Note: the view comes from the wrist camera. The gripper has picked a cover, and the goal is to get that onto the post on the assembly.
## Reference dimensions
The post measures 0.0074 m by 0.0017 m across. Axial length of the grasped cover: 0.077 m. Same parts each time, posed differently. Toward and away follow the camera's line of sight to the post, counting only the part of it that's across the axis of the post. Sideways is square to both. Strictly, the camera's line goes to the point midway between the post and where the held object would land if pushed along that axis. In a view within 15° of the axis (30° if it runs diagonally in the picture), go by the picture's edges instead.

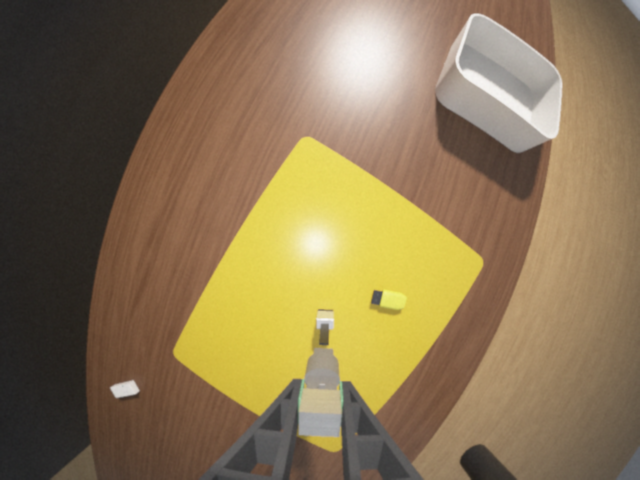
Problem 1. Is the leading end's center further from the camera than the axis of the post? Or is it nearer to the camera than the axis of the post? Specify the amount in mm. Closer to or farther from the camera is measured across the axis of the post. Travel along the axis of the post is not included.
0 mm

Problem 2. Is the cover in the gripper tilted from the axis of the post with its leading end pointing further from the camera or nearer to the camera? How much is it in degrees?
0.0°

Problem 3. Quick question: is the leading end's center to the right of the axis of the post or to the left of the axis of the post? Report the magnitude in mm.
0 mm

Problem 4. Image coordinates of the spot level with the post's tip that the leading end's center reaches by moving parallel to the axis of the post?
(323, 344)

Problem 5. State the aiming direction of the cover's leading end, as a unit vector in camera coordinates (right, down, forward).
[0.02, -0.03, 1.00]

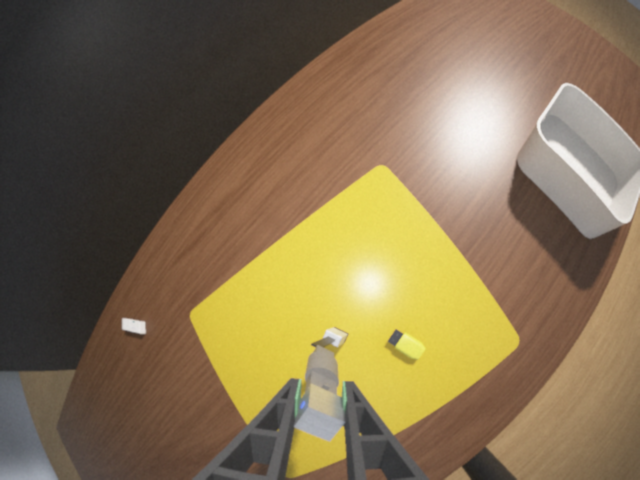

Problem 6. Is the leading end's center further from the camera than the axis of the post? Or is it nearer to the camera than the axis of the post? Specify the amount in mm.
4 mm nearer

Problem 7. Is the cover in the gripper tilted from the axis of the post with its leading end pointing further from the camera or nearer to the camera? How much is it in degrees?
5.0° further

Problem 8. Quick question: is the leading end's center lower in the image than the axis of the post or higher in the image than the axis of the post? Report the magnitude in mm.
6 mm lower

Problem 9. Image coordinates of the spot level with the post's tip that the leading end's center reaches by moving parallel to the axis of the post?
(325, 351)

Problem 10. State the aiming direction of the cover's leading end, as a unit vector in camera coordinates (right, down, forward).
[0.02, -0.03, 1.00]

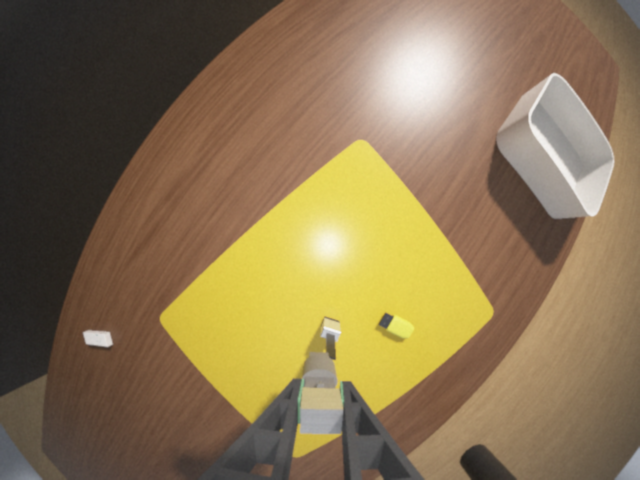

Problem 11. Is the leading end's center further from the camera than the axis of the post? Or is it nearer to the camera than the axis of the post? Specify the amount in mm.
3 mm nearer

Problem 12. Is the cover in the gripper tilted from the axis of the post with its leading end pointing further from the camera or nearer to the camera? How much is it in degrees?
3.6° further

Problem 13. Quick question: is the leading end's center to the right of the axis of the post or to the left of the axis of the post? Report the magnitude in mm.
8 mm left

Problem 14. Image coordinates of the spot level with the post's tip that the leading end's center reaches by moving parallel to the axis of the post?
(318, 354)

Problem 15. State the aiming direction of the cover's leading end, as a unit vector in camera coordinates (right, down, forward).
[-0.03, 0.04, 1.00]

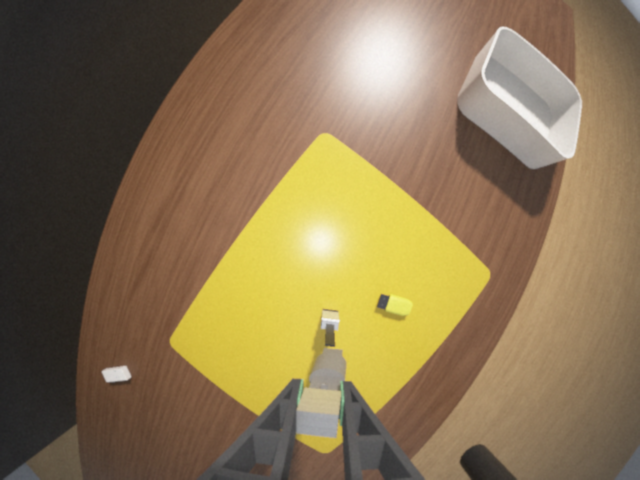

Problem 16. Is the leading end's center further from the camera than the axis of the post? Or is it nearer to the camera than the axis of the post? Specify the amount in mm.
1 mm further

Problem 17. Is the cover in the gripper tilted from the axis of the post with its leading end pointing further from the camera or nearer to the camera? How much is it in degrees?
0.5° further

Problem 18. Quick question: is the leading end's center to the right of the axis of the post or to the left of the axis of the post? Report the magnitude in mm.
2 mm right

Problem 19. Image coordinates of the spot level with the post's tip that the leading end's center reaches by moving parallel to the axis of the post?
(332, 346)

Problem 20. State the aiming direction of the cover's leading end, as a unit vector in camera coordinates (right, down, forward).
[0.12, -0.02, 0.99]

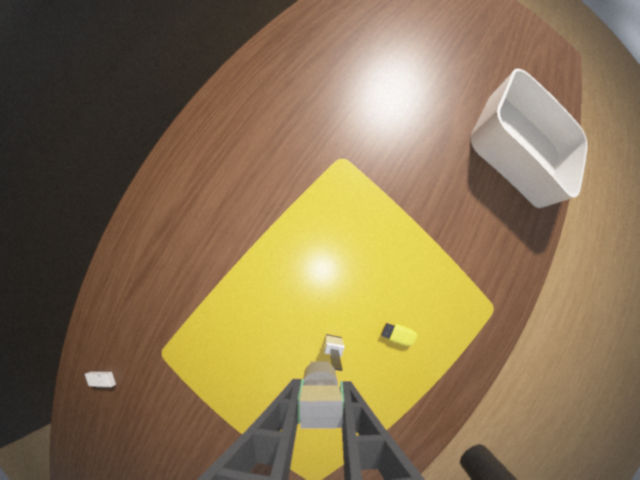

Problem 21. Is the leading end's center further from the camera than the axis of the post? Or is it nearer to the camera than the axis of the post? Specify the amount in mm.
4 mm nearer

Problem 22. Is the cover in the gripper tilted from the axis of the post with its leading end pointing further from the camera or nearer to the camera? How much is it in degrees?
4.5° further

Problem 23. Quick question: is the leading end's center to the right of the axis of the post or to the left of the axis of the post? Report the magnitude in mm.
12 mm left

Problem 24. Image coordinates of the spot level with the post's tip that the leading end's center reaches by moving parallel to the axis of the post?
(319, 365)

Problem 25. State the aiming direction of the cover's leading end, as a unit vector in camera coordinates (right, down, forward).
[-0.02, 0.17, 0.99]

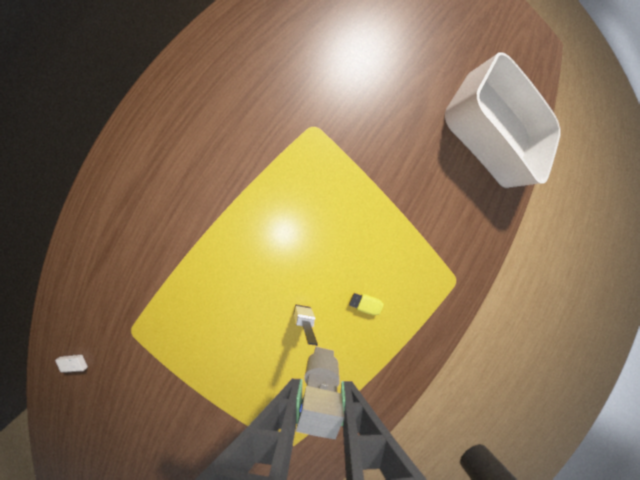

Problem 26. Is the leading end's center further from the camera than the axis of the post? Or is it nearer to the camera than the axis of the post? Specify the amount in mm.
3 mm further

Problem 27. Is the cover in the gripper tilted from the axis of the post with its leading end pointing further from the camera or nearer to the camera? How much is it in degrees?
6.0° further

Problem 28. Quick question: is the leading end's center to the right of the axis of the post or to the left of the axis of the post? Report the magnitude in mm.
5 mm right

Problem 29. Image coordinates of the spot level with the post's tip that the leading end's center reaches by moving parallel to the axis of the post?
(320, 345)

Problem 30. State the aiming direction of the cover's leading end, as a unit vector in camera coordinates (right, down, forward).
[0.02, -0.03, 1.00]

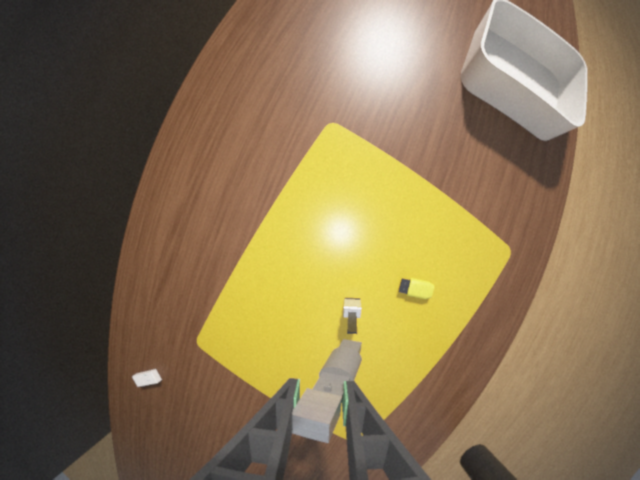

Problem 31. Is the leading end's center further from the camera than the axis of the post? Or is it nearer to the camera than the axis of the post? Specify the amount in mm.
2 mm further

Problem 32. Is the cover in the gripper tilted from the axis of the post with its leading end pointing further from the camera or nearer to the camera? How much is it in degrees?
5.8° nearer

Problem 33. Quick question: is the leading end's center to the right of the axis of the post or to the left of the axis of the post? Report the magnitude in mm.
0 mm

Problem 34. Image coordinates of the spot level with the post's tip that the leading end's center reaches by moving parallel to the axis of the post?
(352, 335)

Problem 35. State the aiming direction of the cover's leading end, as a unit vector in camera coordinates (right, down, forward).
[0.32, -0.16, 0.93]

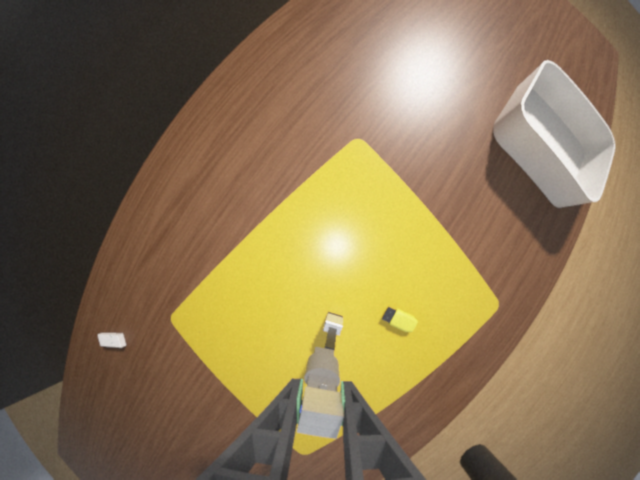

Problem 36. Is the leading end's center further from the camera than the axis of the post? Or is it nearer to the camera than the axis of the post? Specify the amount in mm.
1 mm nearer

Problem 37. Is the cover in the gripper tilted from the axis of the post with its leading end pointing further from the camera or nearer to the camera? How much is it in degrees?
0.5° nearer

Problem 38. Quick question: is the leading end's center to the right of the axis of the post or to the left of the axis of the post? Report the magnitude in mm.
4 mm left

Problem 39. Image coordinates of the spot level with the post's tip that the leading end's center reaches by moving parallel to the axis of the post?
(324, 347)

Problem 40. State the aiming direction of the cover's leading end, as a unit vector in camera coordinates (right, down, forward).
[0.02, -0.03, 1.00]
